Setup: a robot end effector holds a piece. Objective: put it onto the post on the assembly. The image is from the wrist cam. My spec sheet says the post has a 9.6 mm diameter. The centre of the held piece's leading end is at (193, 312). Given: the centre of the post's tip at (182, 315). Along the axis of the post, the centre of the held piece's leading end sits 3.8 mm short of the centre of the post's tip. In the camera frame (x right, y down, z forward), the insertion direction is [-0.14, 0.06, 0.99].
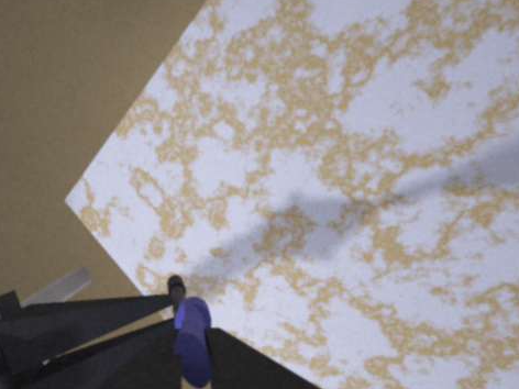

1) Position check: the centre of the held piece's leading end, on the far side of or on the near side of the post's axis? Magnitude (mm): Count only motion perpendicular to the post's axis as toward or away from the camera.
0 mm

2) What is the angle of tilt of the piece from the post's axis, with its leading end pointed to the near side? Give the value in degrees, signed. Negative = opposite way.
-6.3

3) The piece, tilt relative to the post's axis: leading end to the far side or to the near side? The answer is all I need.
Far side

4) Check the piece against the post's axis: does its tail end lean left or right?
Left

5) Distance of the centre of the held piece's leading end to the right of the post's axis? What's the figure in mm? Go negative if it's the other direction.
+6

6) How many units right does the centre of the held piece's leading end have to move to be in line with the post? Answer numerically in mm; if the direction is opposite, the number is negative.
-6
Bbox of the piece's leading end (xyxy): [177, 296, 209, 329]
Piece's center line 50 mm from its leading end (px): (193, 339)
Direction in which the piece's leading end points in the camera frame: [-0.04, 0.14, 0.99]
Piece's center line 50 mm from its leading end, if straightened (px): (207, 351)
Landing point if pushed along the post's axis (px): (192, 310)
